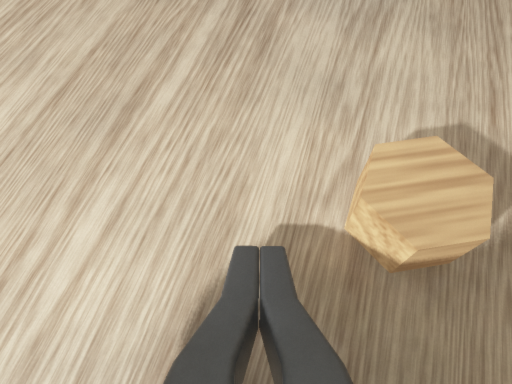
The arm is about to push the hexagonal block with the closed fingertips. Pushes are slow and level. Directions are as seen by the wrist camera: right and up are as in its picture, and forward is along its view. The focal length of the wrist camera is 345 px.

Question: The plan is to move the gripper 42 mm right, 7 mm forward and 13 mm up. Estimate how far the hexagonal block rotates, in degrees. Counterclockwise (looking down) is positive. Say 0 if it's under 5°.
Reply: 0
